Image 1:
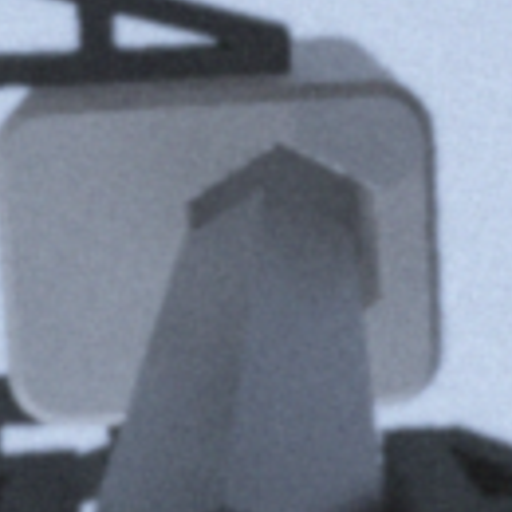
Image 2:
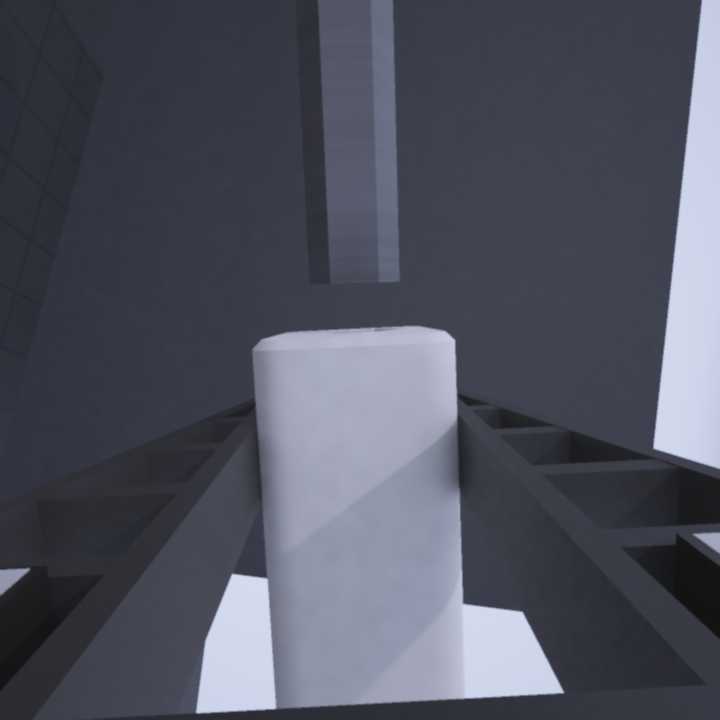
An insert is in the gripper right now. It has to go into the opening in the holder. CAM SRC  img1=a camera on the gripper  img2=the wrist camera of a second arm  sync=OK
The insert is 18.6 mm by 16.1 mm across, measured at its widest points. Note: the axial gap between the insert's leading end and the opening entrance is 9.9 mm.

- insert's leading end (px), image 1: (270, 282)
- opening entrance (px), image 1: (285, 249)
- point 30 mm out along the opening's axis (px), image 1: (300, 309)
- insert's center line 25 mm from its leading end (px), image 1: (265, 341)
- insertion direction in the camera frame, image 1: [-0.04, -0.22, 0.97]
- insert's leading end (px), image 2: (354, 283)
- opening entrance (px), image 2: (350, 331)
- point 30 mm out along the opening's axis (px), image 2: (343, 186)
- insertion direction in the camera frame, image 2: [0.05, 0.99, 0.09]
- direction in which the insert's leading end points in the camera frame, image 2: [0.04, 0.99, 0.14]
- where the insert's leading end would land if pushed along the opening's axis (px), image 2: (356, 331)
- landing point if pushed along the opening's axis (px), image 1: (266, 263)
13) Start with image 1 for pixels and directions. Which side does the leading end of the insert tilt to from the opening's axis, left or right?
right
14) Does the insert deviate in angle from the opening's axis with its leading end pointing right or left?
right
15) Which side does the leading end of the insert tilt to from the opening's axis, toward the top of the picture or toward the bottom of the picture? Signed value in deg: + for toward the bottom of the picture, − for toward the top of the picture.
-0.7
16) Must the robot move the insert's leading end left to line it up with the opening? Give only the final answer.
no
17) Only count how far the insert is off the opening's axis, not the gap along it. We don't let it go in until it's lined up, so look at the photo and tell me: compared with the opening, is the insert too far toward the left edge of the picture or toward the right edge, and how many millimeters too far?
Toward the left edge, 1.9 mm
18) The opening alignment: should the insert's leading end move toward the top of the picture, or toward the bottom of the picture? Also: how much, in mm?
up, 1.4 mm
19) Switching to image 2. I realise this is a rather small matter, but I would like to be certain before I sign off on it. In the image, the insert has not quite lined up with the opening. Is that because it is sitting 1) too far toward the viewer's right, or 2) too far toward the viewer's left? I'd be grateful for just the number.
1
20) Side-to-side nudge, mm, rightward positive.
-1.3 mm
